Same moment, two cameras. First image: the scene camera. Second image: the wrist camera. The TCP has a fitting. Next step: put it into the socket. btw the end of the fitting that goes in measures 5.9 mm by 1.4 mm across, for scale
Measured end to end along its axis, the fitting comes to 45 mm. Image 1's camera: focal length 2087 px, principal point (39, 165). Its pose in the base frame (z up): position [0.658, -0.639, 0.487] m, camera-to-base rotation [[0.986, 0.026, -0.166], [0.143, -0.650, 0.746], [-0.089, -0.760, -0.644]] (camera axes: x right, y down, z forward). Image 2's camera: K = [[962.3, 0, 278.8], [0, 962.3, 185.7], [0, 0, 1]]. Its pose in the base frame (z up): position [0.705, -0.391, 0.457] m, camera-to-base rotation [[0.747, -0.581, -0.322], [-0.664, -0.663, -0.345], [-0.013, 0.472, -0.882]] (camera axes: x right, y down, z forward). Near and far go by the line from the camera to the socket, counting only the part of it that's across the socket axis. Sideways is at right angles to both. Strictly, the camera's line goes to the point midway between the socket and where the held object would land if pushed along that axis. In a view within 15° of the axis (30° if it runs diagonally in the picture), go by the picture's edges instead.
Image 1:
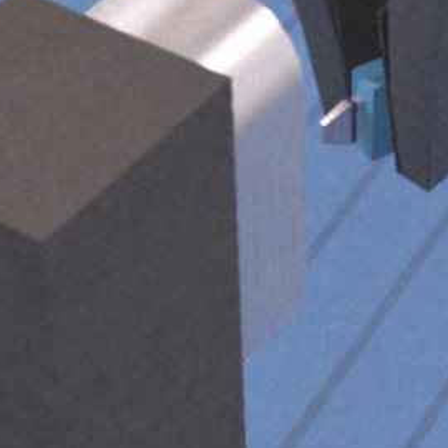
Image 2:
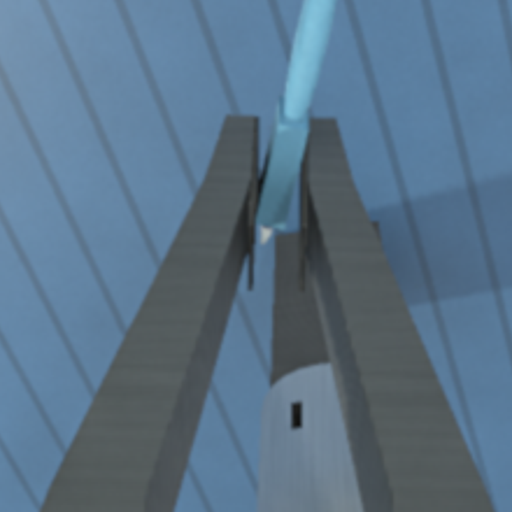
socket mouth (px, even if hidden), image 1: (179, 206)
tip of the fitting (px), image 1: (322, 133)
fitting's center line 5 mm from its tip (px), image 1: (357, 118)
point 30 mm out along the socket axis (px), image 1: (336, 64)
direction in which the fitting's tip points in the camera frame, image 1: [-0.88, 0.36, -0.31]
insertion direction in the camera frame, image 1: [-0.64, 0.54, -0.55]
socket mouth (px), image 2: (296, 415)
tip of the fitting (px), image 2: (263, 238)
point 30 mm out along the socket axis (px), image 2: (264, 260)
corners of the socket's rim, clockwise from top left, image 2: (291, 402), (302, 401), (302, 428), (291, 429)
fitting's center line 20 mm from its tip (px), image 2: (290, 125)
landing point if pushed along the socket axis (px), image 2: (292, 378)
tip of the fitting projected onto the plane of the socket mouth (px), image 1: (178, 267)
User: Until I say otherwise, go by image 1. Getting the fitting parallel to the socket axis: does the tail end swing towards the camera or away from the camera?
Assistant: away
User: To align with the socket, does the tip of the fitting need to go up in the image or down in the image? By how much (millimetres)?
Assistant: 4.8 mm up
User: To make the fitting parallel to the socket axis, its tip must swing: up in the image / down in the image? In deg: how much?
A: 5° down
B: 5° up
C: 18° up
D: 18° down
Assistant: D
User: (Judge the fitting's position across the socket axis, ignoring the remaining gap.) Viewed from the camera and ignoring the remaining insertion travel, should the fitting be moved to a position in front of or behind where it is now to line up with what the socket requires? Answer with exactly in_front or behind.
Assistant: in_front
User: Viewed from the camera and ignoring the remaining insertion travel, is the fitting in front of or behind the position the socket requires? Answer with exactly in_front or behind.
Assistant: behind
